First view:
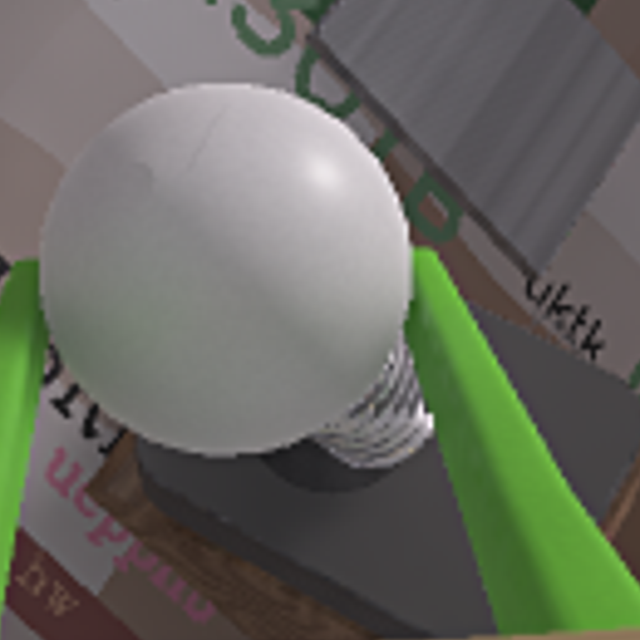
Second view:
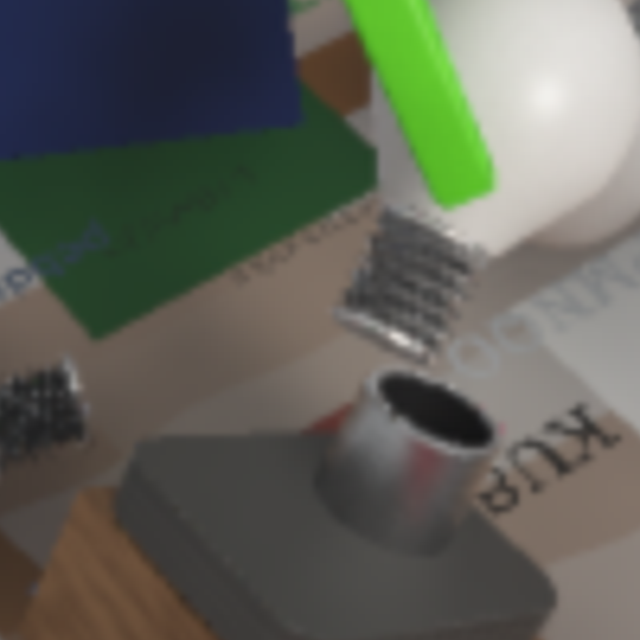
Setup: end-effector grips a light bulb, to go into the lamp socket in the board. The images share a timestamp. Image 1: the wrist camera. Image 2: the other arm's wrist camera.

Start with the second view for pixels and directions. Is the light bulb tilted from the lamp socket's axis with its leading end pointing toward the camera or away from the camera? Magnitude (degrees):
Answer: Toward, 27.8 deg

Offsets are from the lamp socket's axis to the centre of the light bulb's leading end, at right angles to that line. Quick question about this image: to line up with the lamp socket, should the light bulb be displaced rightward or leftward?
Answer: It should be displaced rightward.

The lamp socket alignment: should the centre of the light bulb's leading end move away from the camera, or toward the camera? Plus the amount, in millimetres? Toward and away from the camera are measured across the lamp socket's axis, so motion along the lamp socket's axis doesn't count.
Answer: Away, 3.6 mm
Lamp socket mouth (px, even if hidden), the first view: [336, 351]
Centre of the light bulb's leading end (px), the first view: [384, 403]
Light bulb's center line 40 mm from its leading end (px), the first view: [177, 228]
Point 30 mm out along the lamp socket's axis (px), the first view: [347, 189]
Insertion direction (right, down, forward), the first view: [0.05, 0.63, 0.77]
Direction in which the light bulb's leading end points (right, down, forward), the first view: [0.51, 0.52, 0.69]
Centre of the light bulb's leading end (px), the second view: [381, 341]
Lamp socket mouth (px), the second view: [435, 409]
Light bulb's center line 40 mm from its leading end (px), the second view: [537, 25]
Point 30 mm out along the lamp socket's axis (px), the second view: [555, 186]
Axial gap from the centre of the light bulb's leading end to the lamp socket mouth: 5.8 mm
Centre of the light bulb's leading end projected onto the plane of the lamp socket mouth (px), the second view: [360, 383]
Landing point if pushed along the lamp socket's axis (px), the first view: [380, 430]

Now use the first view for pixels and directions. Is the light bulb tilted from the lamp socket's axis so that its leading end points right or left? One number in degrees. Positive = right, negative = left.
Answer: 27.1

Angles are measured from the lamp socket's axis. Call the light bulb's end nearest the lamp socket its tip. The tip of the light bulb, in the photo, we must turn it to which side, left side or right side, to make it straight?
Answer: left
